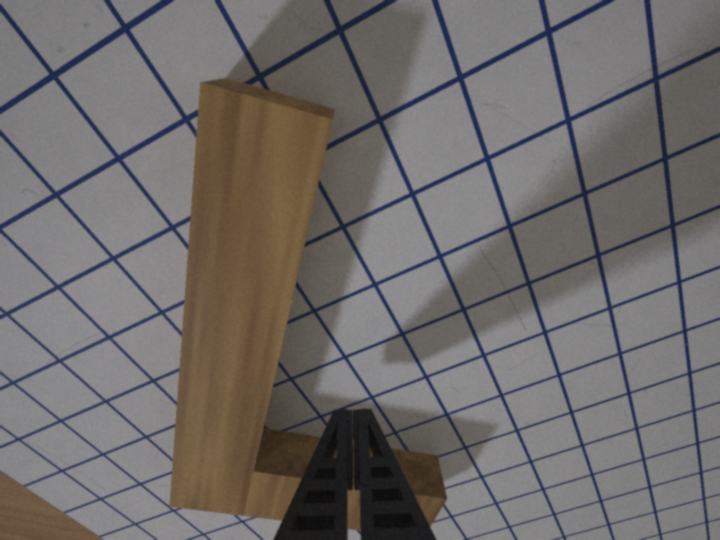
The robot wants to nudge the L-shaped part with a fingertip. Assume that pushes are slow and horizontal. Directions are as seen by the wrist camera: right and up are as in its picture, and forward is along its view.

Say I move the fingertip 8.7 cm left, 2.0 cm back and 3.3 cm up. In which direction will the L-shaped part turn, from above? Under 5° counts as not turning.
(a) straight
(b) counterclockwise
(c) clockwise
b
